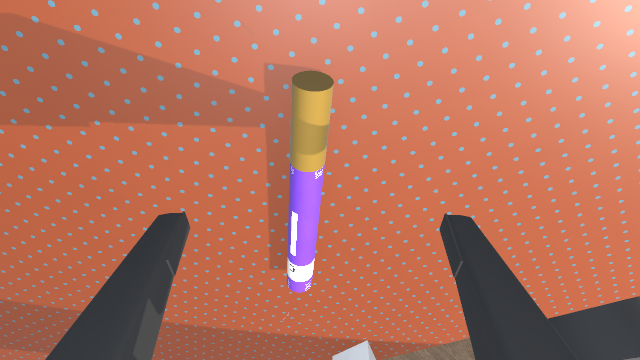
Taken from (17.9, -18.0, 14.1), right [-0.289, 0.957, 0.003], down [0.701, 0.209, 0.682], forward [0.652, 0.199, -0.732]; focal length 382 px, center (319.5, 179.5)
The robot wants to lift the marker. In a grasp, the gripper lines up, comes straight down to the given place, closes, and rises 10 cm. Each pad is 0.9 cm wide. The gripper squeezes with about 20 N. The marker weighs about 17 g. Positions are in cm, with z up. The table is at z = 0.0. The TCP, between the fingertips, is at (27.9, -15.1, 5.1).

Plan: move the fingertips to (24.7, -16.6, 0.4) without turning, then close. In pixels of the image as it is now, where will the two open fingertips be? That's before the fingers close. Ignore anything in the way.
(183, 65) and (420, 68)

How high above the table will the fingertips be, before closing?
0.4 cm

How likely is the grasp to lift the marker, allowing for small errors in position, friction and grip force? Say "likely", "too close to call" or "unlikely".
too close to call

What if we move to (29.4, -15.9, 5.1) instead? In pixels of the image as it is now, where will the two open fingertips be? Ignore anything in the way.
(164, 240) and (404, 241)
